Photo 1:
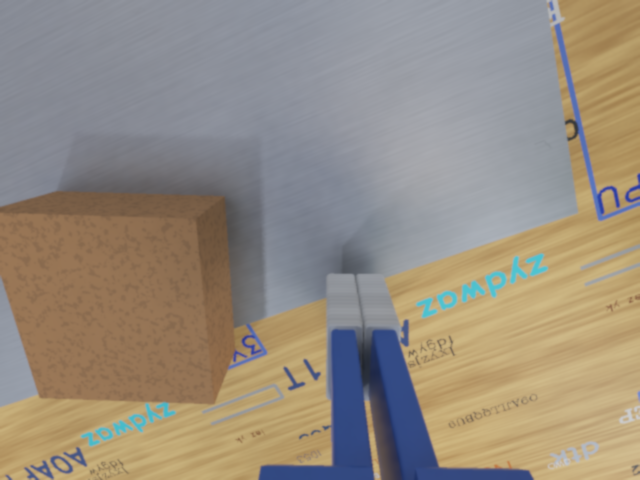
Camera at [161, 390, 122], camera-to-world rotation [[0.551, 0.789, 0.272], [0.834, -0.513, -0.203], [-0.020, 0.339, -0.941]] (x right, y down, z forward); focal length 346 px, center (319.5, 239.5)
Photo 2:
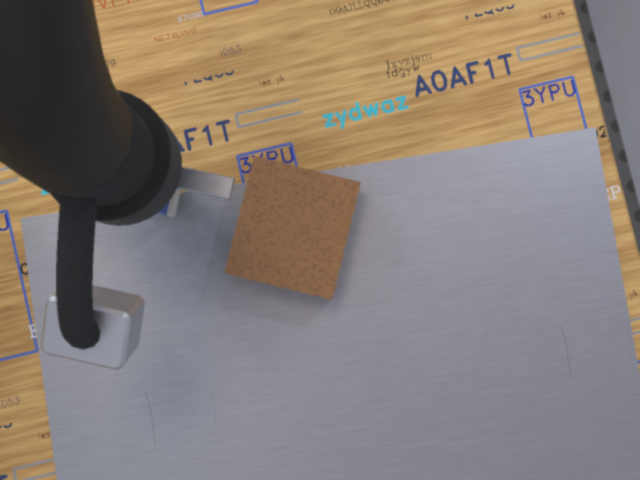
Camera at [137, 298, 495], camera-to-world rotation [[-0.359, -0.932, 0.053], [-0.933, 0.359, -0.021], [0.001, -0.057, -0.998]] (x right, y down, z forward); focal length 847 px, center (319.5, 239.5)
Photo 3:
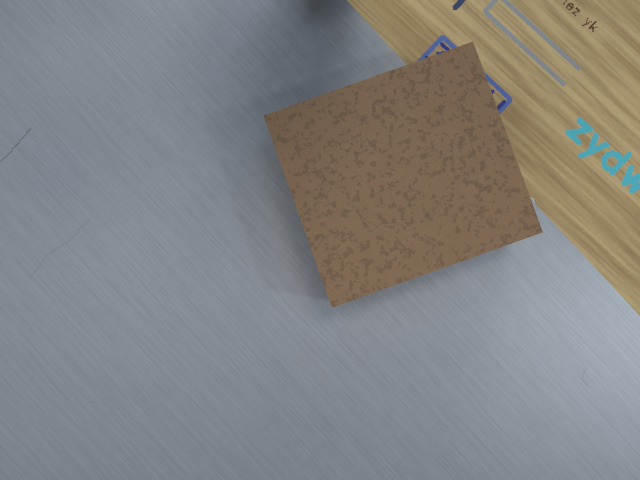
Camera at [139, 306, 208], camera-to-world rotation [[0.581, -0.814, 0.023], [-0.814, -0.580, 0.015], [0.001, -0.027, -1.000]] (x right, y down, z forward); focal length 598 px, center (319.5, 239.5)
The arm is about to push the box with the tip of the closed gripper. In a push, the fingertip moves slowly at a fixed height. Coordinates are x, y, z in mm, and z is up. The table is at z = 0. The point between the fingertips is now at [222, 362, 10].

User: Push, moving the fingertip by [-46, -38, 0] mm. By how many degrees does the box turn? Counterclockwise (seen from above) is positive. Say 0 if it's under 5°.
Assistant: 6

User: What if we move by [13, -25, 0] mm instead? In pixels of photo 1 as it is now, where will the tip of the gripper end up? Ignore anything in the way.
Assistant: [317, 361]

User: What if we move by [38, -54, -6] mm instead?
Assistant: [294, 419]

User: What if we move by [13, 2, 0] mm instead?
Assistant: [378, 329]

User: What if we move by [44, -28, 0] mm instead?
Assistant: [352, 415]
